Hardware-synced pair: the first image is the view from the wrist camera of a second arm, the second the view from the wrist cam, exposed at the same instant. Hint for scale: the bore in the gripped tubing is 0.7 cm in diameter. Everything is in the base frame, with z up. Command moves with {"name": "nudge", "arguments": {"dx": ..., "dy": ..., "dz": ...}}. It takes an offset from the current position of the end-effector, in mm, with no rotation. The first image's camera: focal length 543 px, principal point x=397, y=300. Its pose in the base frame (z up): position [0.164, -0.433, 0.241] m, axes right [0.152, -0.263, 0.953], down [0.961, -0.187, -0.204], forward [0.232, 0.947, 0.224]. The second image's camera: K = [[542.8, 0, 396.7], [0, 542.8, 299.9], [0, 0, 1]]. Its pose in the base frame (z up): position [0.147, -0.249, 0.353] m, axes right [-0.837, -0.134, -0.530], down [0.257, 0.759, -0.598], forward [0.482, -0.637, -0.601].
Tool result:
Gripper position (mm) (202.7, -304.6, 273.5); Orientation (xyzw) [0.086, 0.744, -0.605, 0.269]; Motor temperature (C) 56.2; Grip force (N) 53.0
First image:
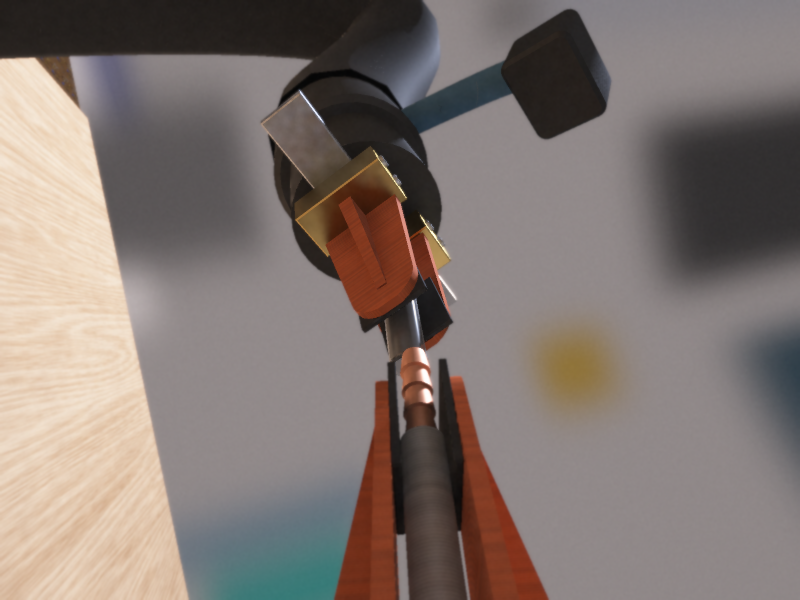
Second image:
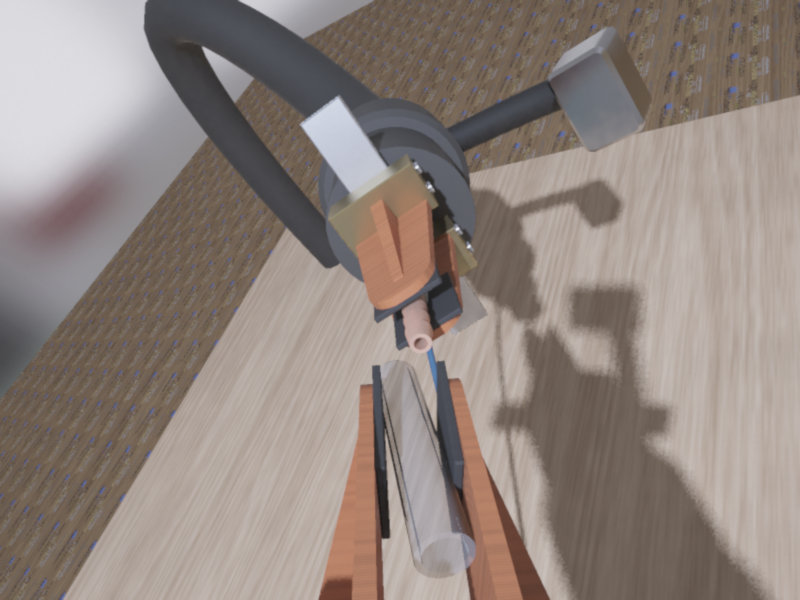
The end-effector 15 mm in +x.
{"name": "nudge", "arguments": {"dx": 15.0, "dy": 0.0, "dz": 0.0}}
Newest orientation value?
[0.086, 0.744, -0.605, 0.269]
